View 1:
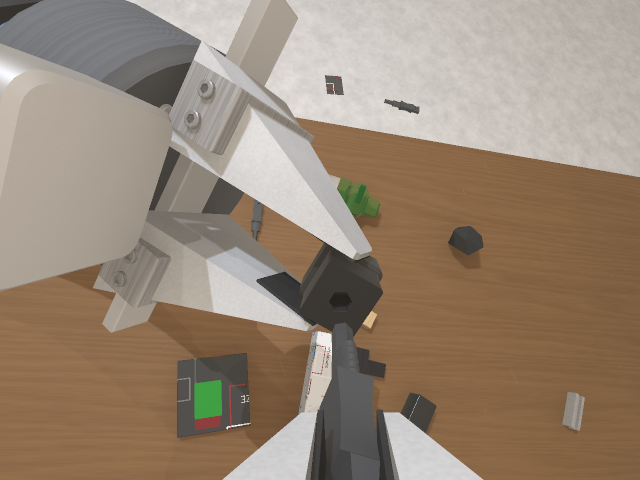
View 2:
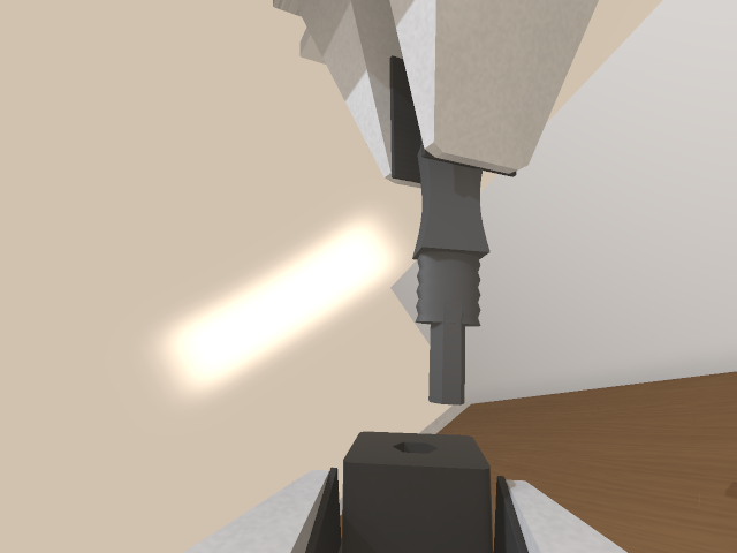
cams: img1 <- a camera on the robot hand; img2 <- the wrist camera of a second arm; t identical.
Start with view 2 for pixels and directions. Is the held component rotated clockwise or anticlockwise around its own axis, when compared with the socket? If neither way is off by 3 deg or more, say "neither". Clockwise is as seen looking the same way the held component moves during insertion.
anticlockwise
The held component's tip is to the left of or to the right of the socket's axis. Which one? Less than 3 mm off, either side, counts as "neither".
right
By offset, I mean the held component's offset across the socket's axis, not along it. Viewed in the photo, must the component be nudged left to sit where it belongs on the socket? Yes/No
Yes
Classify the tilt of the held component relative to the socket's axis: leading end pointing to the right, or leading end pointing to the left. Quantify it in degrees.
2 deg left
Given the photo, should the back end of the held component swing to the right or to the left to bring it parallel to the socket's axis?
left
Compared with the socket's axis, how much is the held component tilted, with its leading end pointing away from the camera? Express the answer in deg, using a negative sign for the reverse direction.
-3
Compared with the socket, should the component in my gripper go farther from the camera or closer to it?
It should go closer to the camera.
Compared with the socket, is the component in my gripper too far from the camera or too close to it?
It's too far from the camera.
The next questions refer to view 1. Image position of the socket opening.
[340, 302]
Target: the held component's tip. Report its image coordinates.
[341, 331]
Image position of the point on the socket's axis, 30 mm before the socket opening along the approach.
[342, 372]
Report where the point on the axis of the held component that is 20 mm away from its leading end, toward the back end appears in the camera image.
[345, 388]
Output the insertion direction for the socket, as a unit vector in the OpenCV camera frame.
[0.05, -0.23, 0.97]
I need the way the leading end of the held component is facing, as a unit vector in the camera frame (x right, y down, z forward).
[0.02, -0.29, 0.96]
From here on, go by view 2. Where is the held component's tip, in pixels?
[446, 403]
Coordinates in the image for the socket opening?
[415, 447]
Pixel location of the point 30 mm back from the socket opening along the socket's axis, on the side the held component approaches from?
[414, 227]
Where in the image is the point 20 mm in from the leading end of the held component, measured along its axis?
[448, 264]
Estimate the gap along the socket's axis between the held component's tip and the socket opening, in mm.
5.3
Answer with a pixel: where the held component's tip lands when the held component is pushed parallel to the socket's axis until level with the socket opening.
[447, 442]
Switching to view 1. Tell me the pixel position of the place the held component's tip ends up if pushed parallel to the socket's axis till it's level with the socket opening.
[341, 321]
